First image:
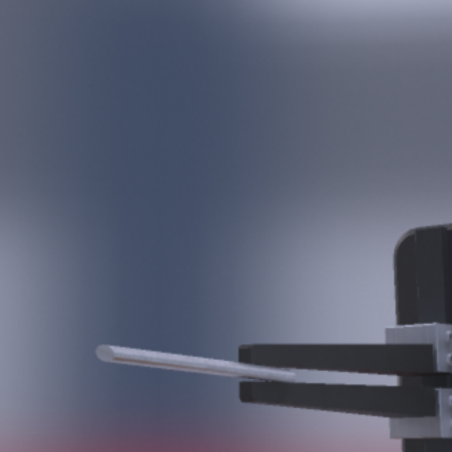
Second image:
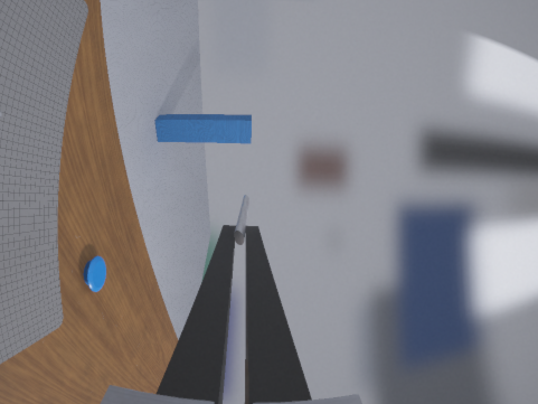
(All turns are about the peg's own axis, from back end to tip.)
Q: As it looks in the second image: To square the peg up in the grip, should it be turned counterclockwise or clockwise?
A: Clockwise
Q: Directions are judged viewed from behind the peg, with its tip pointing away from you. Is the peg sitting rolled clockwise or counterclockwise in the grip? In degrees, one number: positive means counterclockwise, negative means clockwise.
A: 19
